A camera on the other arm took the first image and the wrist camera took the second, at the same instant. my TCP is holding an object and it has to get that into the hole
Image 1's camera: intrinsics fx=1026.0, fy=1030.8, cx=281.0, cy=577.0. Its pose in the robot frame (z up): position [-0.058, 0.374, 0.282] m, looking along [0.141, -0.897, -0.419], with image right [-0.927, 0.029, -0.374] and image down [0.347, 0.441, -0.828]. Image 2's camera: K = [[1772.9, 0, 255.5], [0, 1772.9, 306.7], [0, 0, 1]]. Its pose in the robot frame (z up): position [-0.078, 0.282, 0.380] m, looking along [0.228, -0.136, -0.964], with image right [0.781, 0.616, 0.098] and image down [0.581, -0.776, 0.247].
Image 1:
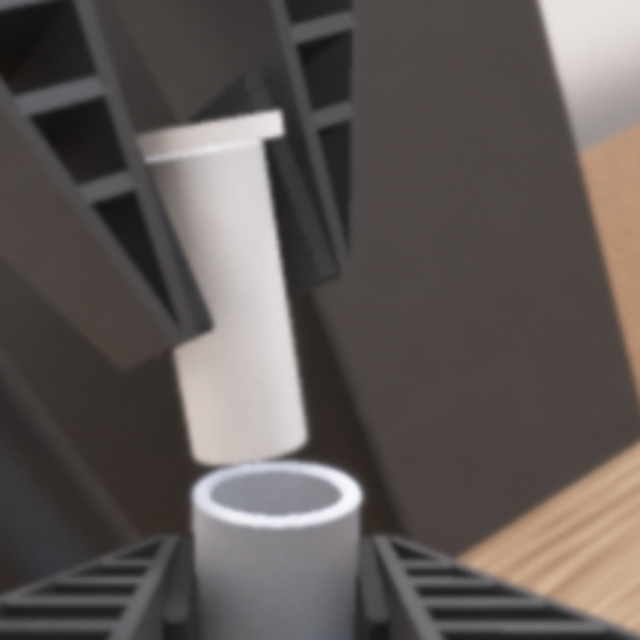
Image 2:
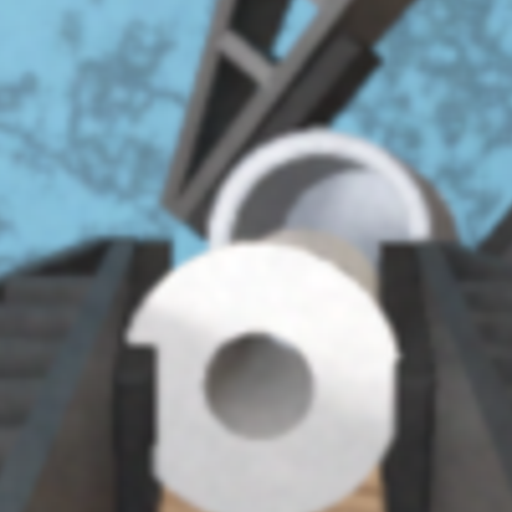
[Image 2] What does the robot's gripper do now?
Tilt the object's tail end 5.5° left and 7.6° toward the top of the picture, pivoting on its tip. Shift the object 5.1 mm toward the top of the picture. Then guide it straight in.
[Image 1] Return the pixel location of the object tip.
(250, 445)
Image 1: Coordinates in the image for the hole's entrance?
(276, 489)
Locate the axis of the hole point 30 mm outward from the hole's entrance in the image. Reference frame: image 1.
(277, 193)
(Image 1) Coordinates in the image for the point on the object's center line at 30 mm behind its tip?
(199, 153)
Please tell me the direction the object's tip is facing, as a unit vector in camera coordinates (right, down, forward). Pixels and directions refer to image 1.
[0.15, 0.90, 0.40]
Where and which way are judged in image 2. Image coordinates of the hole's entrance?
(317, 244)
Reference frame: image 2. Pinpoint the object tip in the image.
(303, 308)
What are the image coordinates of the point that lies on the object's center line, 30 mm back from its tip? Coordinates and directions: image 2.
(263, 378)
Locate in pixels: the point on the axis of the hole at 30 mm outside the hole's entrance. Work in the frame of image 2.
(236, 231)
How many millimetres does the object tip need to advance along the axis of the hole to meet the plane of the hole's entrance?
3.6 mm
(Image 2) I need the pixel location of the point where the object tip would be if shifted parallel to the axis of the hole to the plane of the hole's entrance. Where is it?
(311, 308)
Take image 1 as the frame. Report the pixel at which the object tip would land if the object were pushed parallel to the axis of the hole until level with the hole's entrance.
(250, 475)
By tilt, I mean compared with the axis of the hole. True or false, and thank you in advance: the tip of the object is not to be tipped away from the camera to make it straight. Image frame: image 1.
False
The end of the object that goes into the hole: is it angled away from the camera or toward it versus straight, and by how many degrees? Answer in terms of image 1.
Toward the camera, 2.3°
